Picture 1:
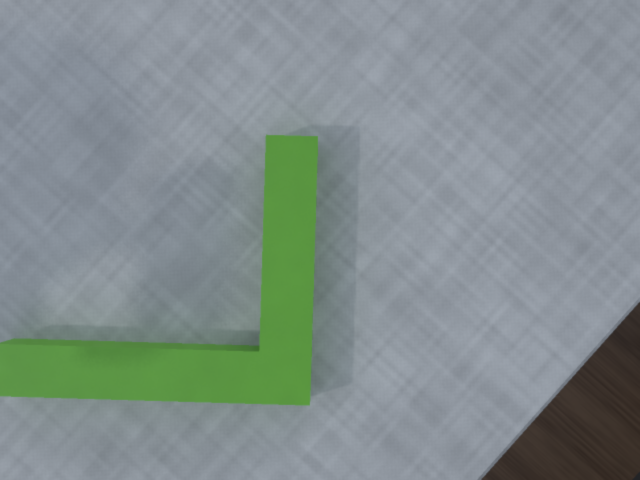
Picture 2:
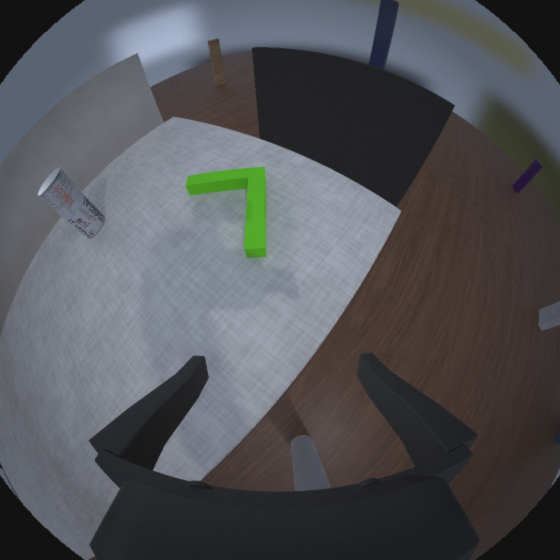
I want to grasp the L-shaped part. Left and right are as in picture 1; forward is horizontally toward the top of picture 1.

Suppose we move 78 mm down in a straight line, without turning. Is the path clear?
Yes
